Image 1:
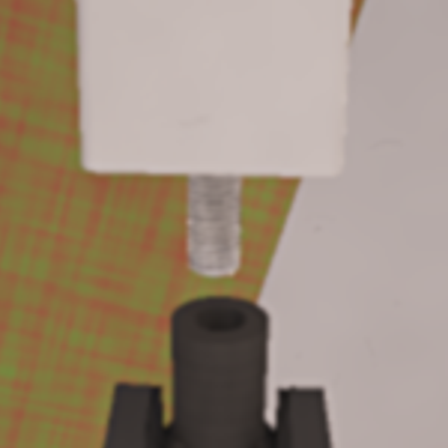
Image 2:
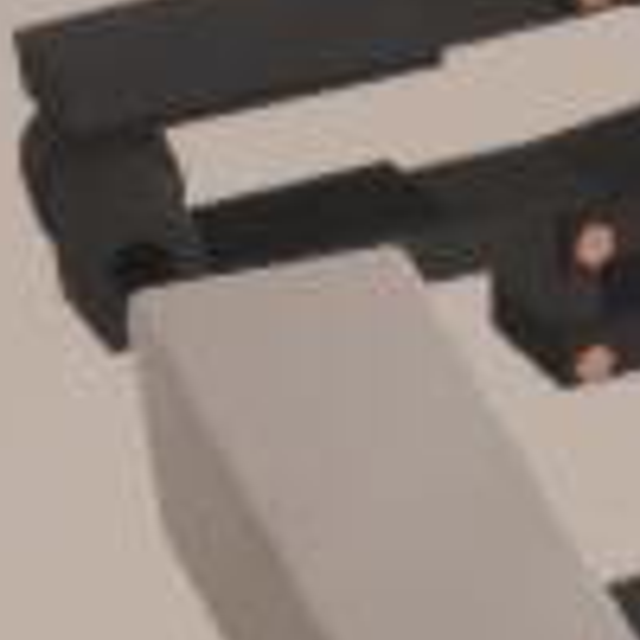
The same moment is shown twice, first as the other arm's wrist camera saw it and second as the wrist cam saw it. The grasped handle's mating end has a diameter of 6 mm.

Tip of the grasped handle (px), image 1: (214, 264)
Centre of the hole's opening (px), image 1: (220, 318)
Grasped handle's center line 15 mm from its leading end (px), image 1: (215, 137)
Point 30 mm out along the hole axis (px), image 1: (222, 77)
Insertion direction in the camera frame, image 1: [-0.02, 0.81, 0.59]
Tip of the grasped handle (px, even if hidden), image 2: (236, 319)
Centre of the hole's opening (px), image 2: (143, 273)
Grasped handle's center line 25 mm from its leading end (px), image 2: (309, 446)
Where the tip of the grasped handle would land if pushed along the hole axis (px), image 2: (212, 269)
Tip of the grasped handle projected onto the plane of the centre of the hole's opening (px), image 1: (213, 345)

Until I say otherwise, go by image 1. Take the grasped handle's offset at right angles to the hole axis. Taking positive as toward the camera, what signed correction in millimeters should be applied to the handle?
-6.8 mm

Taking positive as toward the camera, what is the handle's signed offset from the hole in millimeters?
+6.8 mm

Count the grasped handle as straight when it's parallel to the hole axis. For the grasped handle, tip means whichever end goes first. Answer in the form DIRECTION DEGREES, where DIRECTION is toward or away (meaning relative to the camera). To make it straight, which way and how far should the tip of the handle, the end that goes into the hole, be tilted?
toward 2

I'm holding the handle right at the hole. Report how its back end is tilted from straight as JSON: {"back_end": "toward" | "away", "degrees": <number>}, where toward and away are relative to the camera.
{"back_end": "toward", "degrees": 2}
